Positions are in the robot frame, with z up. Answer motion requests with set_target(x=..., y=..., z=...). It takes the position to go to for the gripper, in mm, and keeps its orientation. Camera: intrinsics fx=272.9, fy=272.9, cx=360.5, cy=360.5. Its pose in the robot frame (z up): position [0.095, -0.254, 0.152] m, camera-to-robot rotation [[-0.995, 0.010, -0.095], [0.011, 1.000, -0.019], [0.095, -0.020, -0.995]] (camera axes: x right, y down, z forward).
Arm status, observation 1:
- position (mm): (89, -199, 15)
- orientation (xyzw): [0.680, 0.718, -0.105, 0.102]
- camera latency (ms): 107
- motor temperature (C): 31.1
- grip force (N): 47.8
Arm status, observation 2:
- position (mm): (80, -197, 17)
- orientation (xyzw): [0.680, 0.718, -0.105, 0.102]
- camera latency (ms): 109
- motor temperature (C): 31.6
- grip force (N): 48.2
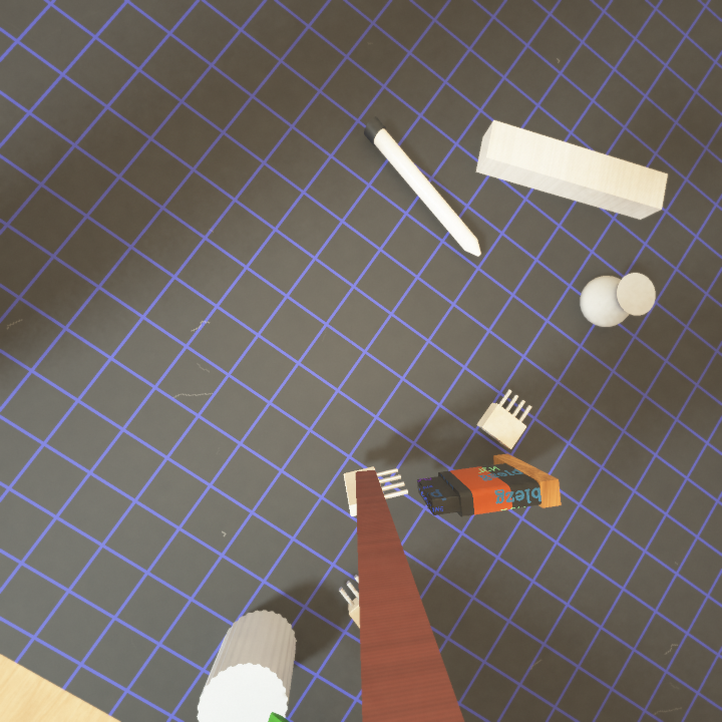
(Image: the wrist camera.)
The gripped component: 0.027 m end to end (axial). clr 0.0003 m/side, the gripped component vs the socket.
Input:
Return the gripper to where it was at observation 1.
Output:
set_target(x=89, y=-199, z=15)
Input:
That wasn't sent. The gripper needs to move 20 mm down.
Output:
set_target(x=80, y=-197, z=-3)
